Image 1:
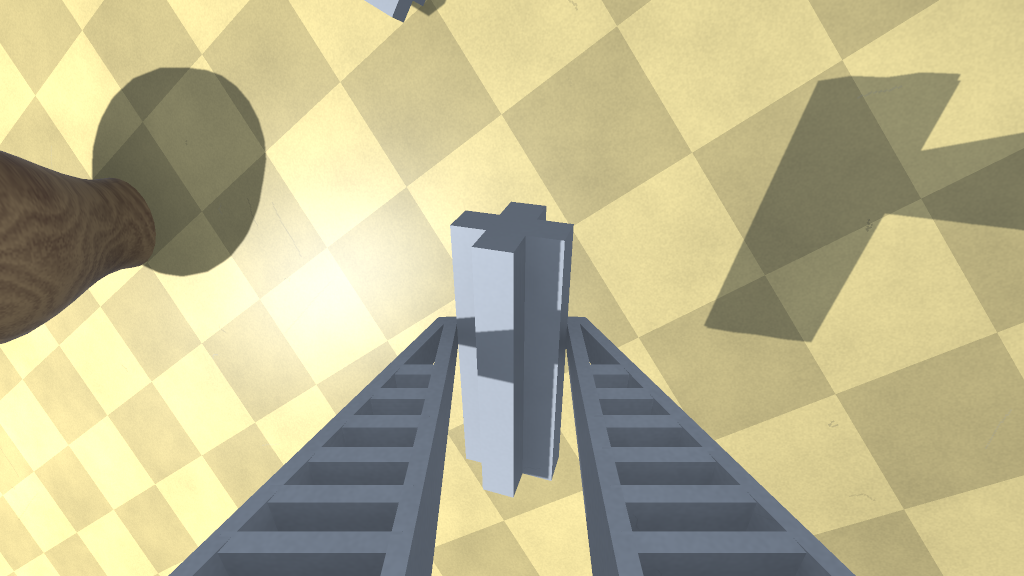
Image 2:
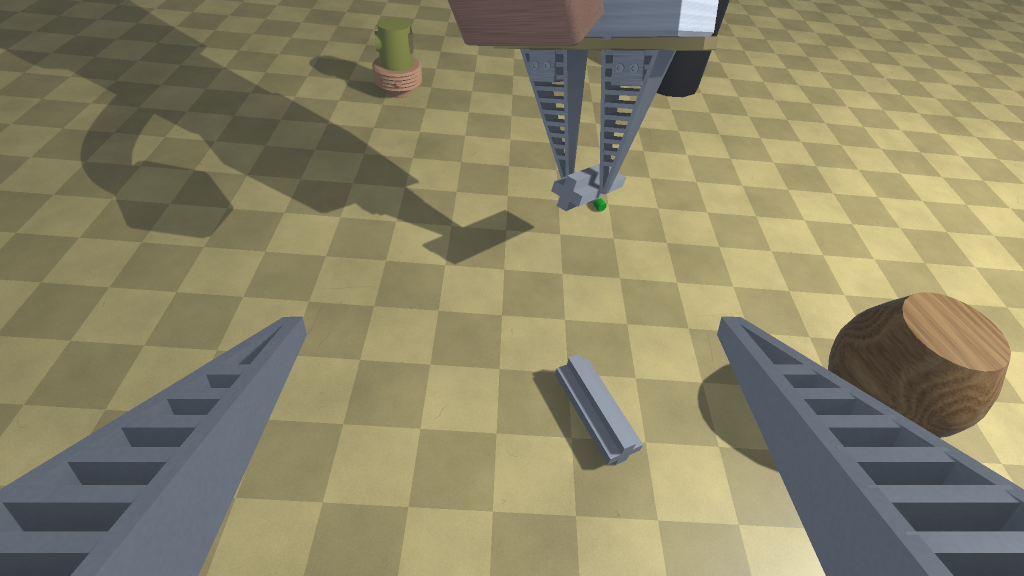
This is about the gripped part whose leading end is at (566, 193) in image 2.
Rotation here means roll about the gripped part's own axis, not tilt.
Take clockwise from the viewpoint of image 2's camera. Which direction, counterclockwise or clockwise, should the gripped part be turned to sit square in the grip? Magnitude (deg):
18° counterclockwise
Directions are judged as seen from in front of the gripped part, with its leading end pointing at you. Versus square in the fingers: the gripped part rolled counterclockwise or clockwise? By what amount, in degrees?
18° clockwise
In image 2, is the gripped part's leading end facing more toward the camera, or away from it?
Toward
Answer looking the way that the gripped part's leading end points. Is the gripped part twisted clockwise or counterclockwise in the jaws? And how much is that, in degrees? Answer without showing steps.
18° counterclockwise
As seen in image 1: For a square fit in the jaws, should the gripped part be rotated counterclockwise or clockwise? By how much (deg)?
18° counterclockwise
